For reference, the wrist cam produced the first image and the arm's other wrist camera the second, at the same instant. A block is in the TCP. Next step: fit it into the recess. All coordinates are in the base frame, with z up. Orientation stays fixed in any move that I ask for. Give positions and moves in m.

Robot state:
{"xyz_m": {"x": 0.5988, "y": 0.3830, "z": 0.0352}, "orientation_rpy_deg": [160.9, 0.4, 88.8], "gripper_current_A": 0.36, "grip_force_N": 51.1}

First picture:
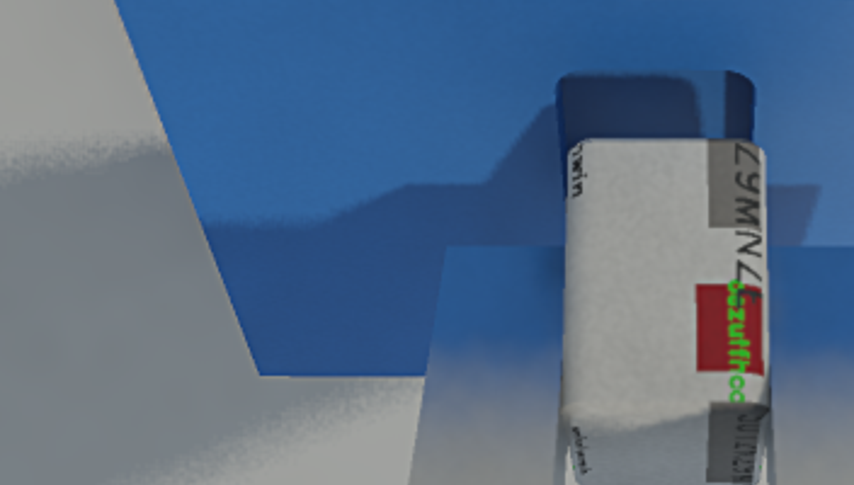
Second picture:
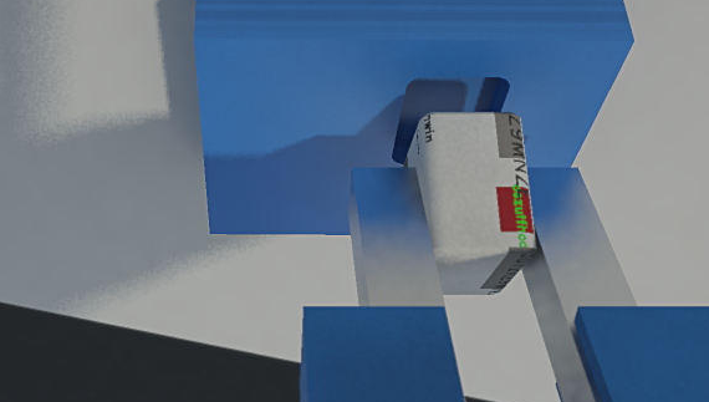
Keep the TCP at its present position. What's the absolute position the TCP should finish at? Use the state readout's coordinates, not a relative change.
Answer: {"x": 0.5988, "y": 0.3830, "z": 0.0352}
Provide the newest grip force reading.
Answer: 51.1 N
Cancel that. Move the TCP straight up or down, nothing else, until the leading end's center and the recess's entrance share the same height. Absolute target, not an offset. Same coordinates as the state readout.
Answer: {"x": 0.5988, "y": 0.3830, "z": 0.0298}
